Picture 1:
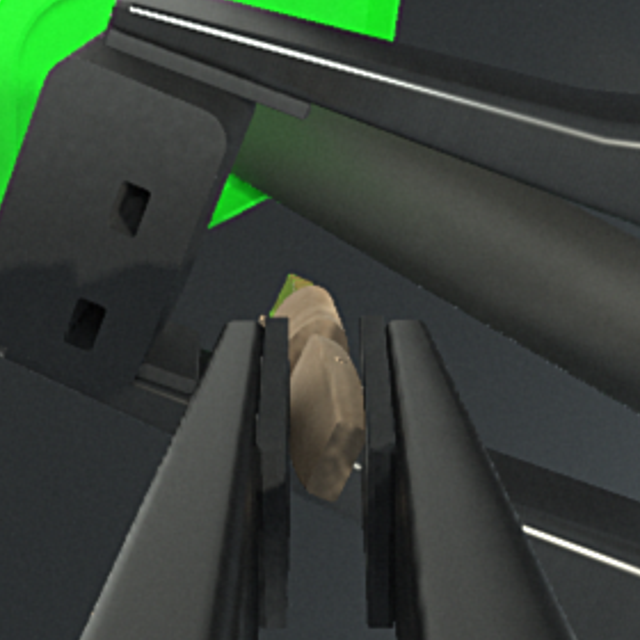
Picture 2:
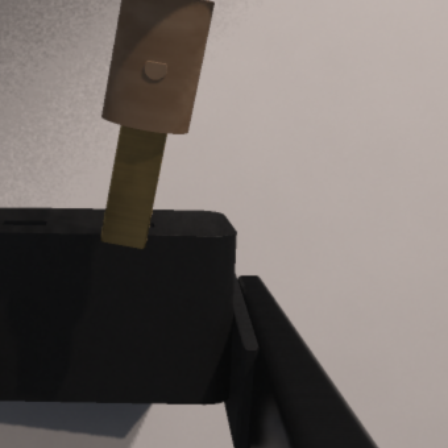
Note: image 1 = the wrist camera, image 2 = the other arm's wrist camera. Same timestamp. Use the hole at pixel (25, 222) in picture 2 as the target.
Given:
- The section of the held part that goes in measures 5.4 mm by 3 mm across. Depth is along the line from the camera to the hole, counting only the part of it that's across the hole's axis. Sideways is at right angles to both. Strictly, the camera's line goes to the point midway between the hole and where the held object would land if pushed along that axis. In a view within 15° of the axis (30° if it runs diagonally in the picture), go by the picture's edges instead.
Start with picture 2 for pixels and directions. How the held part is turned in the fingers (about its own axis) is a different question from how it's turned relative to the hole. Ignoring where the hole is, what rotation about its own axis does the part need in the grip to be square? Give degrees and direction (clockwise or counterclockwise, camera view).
25° counterclockwise
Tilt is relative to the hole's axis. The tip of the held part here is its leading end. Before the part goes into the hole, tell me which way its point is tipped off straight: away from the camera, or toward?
Away
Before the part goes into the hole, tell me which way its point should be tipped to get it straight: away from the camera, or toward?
Toward
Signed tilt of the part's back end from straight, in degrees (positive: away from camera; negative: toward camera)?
-8°
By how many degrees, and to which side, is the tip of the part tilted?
8° to the left
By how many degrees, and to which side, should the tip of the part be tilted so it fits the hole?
8° to the right
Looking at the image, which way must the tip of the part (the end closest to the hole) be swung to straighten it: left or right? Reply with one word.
right
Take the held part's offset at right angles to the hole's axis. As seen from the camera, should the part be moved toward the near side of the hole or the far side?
far
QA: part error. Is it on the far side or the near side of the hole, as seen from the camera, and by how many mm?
Near side, 21.4 mm
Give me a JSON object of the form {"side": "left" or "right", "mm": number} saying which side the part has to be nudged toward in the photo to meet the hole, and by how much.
{"side": "left", "mm": 12.6}
